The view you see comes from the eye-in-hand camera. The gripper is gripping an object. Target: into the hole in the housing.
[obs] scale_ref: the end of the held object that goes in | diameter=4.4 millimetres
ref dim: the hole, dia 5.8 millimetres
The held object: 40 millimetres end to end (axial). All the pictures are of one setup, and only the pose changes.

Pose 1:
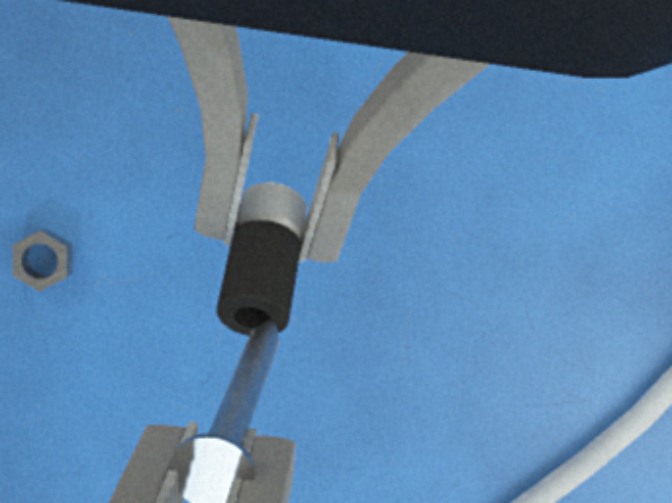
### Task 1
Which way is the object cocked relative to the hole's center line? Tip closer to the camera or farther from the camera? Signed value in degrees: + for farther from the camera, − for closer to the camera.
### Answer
+29
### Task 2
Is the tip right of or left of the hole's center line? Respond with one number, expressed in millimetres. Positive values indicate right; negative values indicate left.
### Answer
+3.0
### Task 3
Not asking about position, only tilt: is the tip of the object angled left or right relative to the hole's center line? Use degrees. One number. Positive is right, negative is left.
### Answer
+6
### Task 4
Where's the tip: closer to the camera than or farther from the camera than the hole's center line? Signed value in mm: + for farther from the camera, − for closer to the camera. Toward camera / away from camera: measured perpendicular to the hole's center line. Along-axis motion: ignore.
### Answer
-1.0
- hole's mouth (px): (252, 318)

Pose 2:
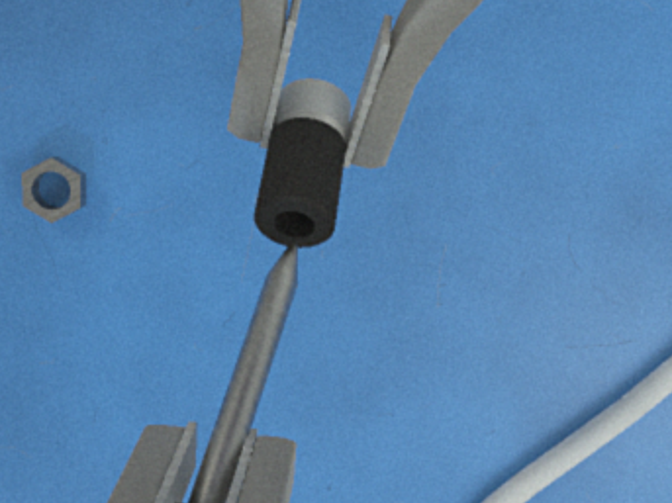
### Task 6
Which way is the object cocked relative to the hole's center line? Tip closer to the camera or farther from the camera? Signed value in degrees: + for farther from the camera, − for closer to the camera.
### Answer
-8
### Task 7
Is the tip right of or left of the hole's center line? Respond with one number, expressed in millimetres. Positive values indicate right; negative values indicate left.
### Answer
+0.6
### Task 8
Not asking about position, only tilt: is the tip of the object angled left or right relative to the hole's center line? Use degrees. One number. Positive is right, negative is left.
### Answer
+8
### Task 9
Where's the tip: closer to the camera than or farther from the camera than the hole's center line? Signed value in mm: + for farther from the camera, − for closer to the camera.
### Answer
+1.1
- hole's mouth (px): (294, 224)

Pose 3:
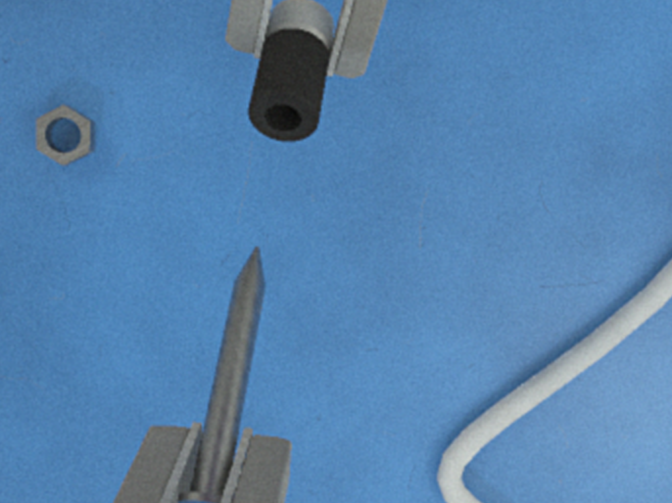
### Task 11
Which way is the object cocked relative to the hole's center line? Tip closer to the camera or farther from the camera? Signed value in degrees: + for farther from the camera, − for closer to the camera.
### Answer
0
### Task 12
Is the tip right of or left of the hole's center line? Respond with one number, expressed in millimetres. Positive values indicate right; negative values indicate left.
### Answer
0.0
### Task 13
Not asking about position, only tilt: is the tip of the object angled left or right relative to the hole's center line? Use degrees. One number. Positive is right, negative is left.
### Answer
0
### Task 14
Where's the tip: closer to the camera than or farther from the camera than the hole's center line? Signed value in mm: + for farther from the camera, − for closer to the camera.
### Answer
0.0
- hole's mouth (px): (283, 118)

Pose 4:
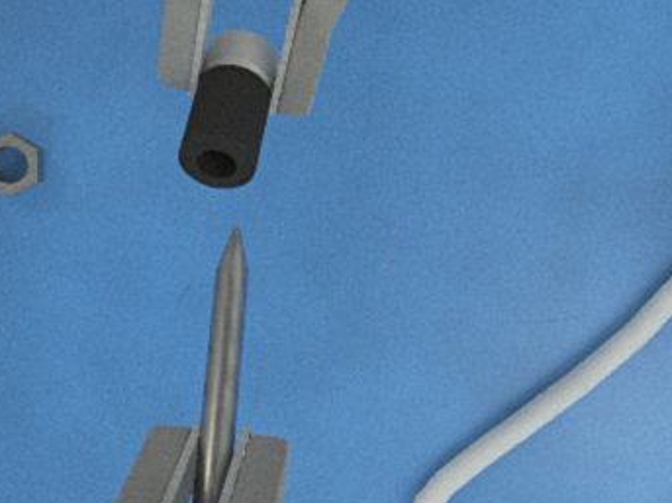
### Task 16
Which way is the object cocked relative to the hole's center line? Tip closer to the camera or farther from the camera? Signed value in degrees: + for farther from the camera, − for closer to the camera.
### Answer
-11
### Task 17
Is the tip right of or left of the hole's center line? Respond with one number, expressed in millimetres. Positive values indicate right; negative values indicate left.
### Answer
+4.6
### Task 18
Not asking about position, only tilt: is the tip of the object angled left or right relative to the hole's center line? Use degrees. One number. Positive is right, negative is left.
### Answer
-6
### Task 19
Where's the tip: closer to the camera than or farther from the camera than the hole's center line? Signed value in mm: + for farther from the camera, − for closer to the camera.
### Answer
-1.5
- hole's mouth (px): (216, 164)
